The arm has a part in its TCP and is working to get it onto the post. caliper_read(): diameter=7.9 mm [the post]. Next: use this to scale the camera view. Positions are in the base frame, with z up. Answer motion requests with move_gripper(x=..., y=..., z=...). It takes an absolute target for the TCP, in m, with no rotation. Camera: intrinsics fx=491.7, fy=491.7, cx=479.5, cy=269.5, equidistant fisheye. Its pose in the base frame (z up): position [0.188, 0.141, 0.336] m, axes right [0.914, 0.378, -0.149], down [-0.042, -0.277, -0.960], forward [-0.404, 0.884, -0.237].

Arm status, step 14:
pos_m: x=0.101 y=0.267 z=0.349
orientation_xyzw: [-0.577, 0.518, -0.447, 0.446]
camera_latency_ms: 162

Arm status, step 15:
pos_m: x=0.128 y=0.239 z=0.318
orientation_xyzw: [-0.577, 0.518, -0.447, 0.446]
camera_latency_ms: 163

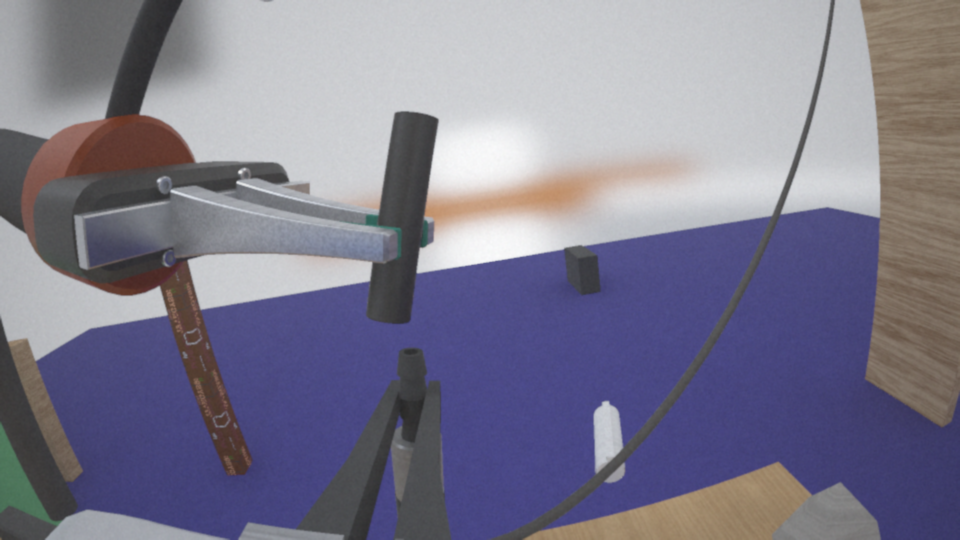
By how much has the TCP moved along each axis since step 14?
x=0.027 y=-0.028 z=-0.031
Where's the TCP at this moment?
x=0.128 y=0.239 z=0.318
